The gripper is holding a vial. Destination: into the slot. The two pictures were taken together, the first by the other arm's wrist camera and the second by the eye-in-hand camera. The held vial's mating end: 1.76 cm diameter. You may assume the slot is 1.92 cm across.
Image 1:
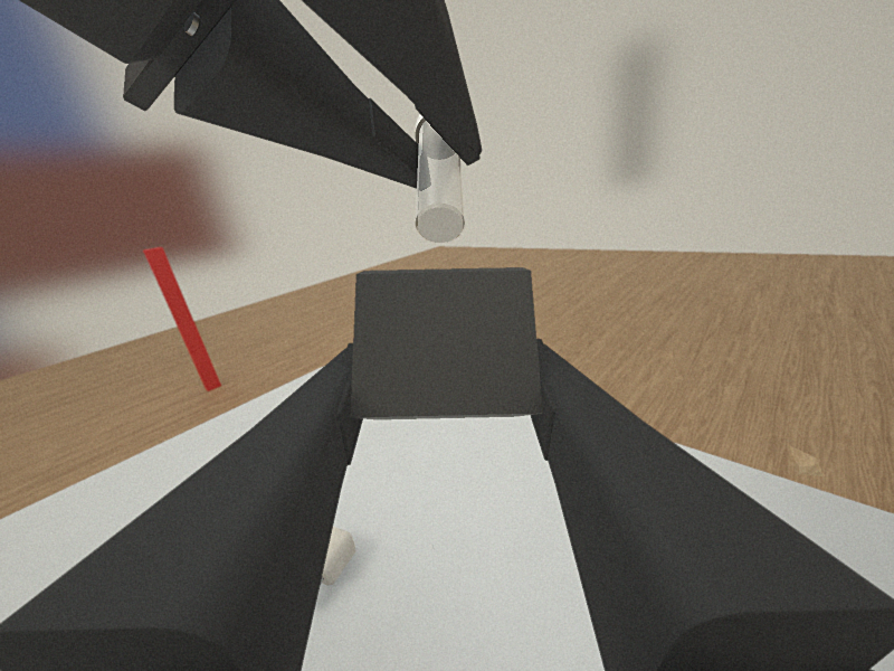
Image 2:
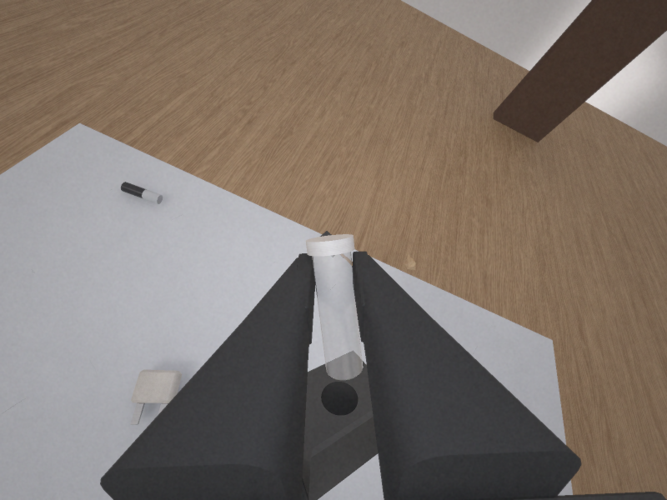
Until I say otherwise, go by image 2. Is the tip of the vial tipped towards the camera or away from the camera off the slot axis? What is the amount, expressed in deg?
14.7° towards

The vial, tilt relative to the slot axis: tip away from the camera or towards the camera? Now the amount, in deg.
14.7° towards

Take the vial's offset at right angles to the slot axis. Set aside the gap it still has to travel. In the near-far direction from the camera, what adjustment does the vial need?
Move it farther from the camera.

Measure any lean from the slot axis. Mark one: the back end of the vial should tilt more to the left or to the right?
right

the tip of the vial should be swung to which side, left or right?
left
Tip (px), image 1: [440, 226]
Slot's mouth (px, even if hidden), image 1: [441, 285]
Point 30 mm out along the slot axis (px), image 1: [440, 208]
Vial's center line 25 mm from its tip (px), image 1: [439, 182]
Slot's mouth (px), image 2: [339, 397]
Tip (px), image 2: [344, 369]
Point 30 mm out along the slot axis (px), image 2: [344, 354]
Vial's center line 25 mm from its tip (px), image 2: [339, 320]
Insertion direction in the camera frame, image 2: [-0.07, 0.90, 0.43]
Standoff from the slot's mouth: 21.9 mm
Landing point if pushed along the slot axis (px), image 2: [341, 400]
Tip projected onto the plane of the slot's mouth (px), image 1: [441, 283]

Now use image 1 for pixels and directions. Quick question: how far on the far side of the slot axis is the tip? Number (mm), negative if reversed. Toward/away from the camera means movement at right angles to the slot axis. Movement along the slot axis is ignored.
-1.7

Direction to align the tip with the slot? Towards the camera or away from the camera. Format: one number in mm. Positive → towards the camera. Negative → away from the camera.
-1.7
